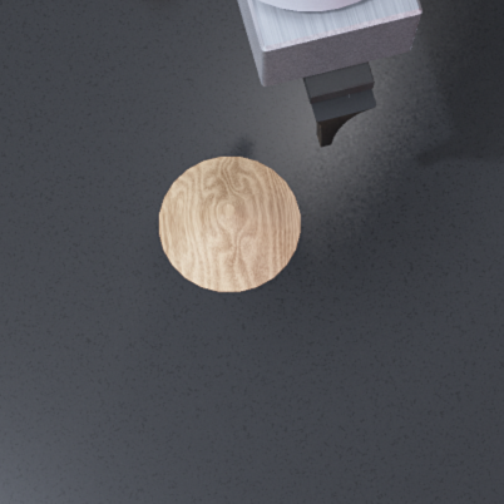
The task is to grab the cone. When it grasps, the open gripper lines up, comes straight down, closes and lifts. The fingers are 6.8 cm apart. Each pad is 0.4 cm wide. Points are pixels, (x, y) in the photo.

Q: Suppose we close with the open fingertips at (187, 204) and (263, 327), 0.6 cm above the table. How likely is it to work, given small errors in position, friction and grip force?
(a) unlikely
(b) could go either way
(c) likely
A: a
